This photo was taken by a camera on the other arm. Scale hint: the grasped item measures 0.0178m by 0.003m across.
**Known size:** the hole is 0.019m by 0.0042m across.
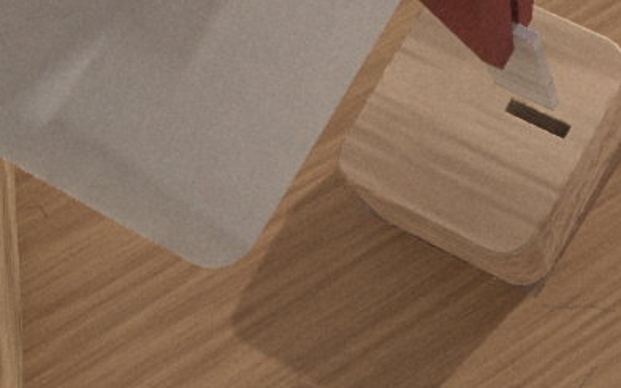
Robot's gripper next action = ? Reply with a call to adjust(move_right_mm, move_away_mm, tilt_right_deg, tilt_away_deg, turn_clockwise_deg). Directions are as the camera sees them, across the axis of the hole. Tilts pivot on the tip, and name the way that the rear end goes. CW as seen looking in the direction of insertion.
adjust(0.4, 0.2, 0, 0, 0)
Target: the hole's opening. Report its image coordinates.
[537, 118]
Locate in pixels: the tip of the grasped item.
[526, 93]
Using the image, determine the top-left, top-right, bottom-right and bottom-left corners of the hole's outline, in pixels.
[511, 98], [570, 125], [563, 138], [504, 110]
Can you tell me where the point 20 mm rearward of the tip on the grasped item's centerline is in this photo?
[514, 58]
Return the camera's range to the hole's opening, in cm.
29.4 cm
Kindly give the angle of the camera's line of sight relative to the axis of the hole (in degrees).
24 deg
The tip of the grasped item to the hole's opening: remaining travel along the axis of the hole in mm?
17.4 mm
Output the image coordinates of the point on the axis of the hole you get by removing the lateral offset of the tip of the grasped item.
[528, 92]
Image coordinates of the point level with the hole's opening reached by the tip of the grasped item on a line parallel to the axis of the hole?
[536, 119]
